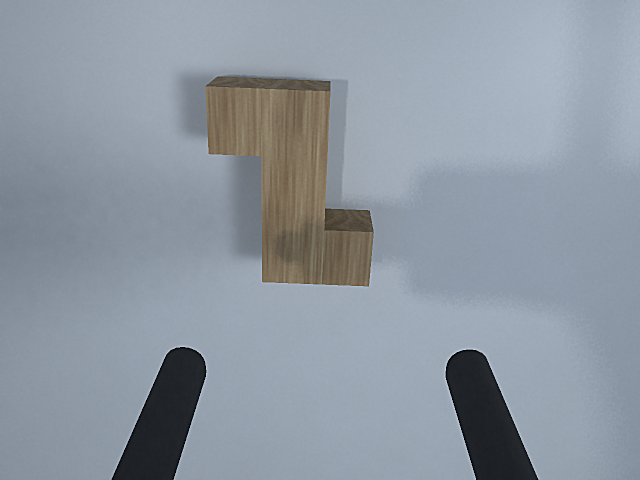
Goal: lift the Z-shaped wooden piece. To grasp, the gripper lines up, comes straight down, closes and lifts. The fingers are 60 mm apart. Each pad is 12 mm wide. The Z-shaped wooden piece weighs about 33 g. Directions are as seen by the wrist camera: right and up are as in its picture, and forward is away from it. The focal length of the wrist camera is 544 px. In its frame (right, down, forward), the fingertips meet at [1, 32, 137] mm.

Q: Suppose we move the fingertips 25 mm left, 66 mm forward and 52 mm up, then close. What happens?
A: It's held firmly, and lifts cleanly.
